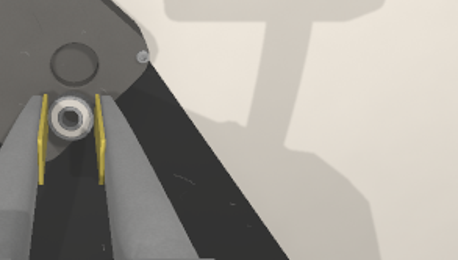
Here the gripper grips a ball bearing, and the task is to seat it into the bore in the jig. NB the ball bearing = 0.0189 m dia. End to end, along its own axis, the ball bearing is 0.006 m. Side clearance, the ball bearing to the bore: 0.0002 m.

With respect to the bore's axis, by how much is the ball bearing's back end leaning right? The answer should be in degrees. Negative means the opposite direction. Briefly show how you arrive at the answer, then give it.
Leading end at [72, 113]
10 mm back along its center line: [68, 122]
If it were straight, that would be at [72, 125]
The difference has a component of 4.1 px left
At about 2.56 px/mm, that's 4.1 / 2.56 = 1.6 mm
Its back end leans asin(1.6 / 10) = 9° that way, so its leading end points right
Answer: -9
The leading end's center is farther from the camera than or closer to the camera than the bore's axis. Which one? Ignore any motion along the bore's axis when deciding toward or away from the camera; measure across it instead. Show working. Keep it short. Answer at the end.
Leading end at [72, 113], bore at [74, 66]
Gap along the axis ≈ 5.0 mm
Pushed straight in, it lands at [72, 107]
Its miss has a component of 41.5 px farther from the camera
Scale that way ≈ 2.2 px/mm
Offset = 41.5 / 2.2 = 18.9 mm
Answer: farther
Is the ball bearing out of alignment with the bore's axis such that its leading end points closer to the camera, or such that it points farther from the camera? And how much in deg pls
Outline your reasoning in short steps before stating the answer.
Leading end at [72, 113]
10 mm back along its center line: [68, 122]
If it were straight, that would be at [72, 125]
The difference has a component of 3.4 px closer to the camera
At about 2.25 px/mm, that's 3.4 / 2.25 = 1.5 mm
Its back end leans asin(1.5 / 10) = 9° that way, so its leading end points farther from the camera
Answer: farther, 9°
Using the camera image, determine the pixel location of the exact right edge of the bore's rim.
[98, 65]
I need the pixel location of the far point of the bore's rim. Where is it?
[75, 87]
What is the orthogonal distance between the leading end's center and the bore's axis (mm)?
18.9 mm
